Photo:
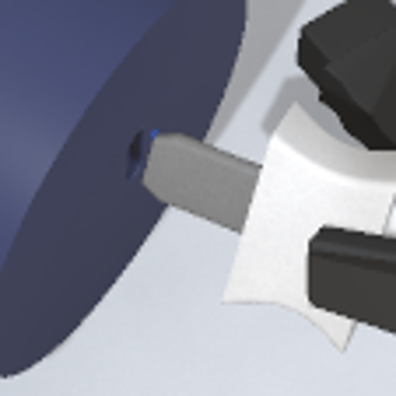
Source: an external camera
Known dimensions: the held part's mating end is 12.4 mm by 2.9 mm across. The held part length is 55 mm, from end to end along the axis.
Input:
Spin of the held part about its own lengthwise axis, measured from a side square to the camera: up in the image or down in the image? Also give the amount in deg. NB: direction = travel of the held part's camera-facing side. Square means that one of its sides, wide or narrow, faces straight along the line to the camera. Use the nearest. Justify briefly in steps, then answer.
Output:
Across its tip, its midline runs from (143, 182) to (156, 135)
Square to the camera, that would run from (139, 185) to (160, 133)
So it's rolled about 31° down in the image
Final answer: Down, 31 degrees
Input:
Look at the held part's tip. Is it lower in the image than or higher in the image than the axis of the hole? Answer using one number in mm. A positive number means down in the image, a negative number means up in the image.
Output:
-0.7
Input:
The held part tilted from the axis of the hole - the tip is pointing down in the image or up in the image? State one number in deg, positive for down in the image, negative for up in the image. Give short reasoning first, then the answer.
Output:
Tip at (150, 159)
20 mm back along its center line: (269, 207)
If it were straight, that would be at (258, 225)
The difference has a component of 21.6 px up in the image
At about 6.49 px/mm, that's 21.6 / 6.49 = 3.3 mm
Its rear end leans asin(3.3 / 20) = 9° that way, so its tip points down in the image
Final answer: +9
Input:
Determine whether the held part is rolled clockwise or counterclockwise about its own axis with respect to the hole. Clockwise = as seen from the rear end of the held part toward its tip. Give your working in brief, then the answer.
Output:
Across its tip, its midline runs from (143, 182) to (156, 135)
Matched to the hole, that would run from (149, 172) to (150, 145)
So it's rolled about 31° clockwise
Final answer: Clockwise
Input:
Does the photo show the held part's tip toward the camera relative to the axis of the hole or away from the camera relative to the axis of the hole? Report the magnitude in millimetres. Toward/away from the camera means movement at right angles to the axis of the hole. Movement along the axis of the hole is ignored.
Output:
Can't tell exactly from this view: probably between 35.0 mm toward and 25.0 mm toward. A closer look or another angle would help.
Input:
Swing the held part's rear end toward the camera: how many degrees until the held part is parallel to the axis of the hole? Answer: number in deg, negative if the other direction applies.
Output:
+4
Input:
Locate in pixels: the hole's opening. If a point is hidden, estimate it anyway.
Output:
(135, 155)
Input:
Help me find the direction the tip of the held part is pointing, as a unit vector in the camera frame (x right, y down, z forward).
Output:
[-0.89, -0.33, 0.32]
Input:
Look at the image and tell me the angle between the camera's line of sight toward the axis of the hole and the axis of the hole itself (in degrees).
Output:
75 degrees
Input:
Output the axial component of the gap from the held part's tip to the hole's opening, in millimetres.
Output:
9.8 mm
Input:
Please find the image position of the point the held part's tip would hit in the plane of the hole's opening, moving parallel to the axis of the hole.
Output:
(98, 127)
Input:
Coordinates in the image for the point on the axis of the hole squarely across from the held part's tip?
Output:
(184, 185)
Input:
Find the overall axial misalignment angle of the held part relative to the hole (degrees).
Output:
10 degrees
